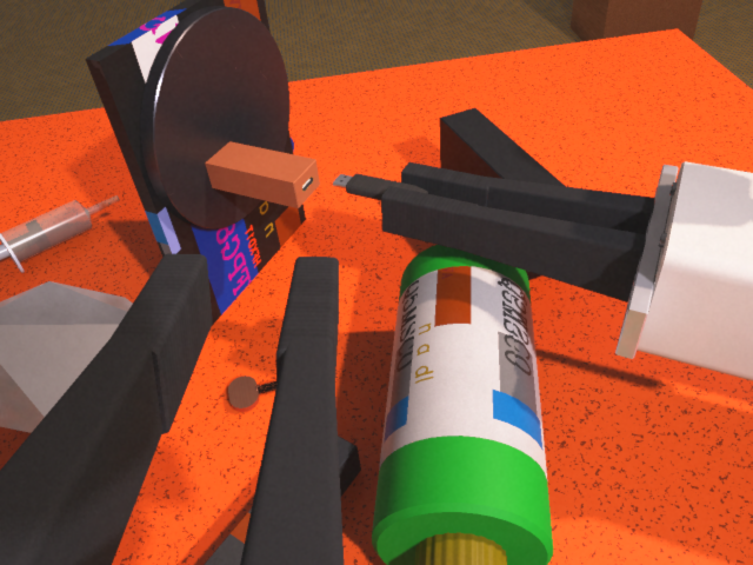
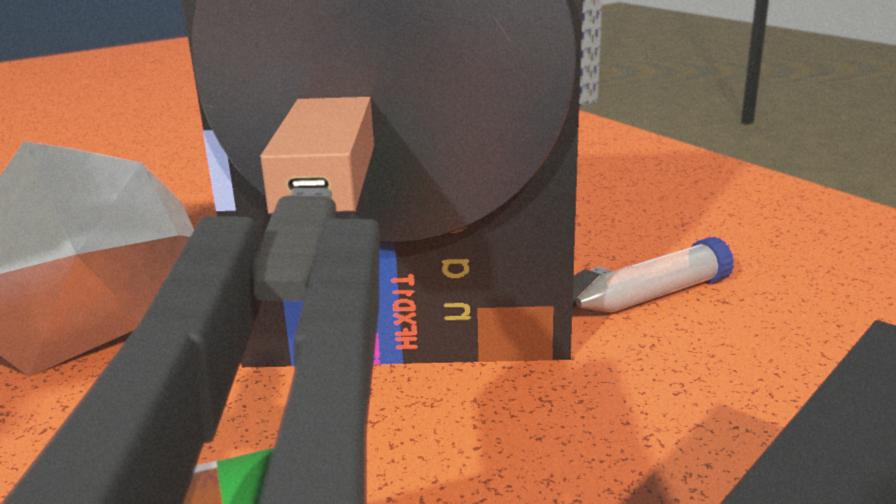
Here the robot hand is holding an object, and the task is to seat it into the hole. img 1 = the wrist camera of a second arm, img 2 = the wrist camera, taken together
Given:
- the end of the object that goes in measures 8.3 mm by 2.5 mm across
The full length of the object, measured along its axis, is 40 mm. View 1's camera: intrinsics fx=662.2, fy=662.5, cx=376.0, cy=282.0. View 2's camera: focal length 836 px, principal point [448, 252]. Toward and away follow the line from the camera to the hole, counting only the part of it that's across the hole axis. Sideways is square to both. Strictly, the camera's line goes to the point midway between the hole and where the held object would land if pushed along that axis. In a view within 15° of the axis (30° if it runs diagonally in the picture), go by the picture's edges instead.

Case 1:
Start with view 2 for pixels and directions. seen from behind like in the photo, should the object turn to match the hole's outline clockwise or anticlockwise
anticlockwise
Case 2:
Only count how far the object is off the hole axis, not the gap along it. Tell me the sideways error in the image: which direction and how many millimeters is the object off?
Right, 1.4 mm
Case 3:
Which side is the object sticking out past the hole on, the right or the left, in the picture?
right
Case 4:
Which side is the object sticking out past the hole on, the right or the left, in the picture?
right
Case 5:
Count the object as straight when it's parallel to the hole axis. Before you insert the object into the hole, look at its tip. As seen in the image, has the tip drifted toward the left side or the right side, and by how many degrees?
The left side, 2 degrees
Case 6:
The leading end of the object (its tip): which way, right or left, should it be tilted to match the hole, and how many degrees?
Right, 2°
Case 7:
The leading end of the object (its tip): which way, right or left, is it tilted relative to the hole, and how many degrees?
Left, 2°
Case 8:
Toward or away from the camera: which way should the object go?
Away from the camera
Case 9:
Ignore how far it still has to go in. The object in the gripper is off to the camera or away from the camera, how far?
To the camera, 4.2 mm.
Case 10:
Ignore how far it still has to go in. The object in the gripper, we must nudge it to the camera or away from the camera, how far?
Away from the camera, 4.2 mm.
